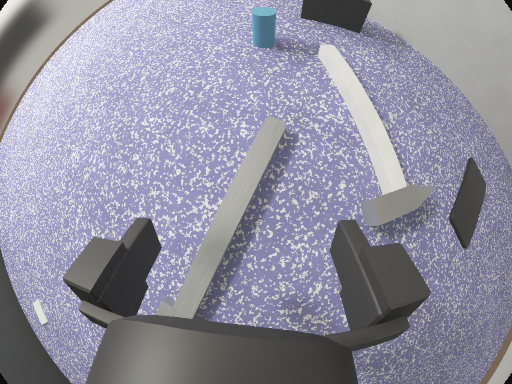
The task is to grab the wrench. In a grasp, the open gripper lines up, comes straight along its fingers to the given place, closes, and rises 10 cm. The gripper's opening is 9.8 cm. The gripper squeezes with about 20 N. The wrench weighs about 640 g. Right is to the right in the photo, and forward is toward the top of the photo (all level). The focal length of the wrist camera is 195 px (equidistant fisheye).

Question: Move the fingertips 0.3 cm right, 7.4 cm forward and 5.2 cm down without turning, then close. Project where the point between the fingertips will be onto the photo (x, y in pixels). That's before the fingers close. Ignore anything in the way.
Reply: (252, 146)

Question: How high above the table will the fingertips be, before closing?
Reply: 2.6 cm

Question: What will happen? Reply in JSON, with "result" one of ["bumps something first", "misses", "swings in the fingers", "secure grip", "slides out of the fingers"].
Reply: {"result": "misses"}
